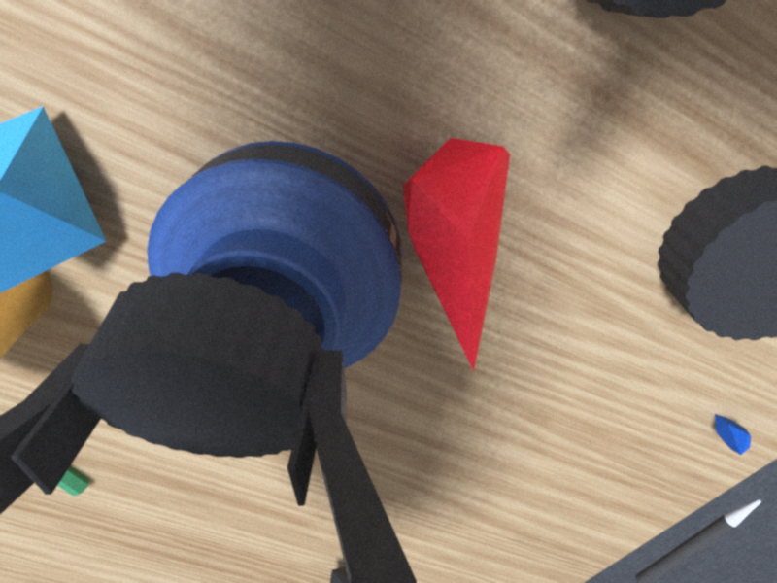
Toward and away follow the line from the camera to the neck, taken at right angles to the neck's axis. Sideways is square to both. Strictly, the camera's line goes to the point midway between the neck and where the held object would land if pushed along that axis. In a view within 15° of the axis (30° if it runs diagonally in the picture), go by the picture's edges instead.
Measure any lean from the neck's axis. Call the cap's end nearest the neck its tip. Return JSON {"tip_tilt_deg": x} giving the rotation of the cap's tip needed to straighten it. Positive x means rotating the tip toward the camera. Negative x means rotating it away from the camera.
{"tip_tilt_deg": -14.3}

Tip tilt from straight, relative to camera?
14.3° toward the camera.

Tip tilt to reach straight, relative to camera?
14.3° away from the camera.

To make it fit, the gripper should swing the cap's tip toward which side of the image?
Right

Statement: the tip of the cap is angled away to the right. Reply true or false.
false

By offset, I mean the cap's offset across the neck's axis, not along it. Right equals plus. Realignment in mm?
6 mm
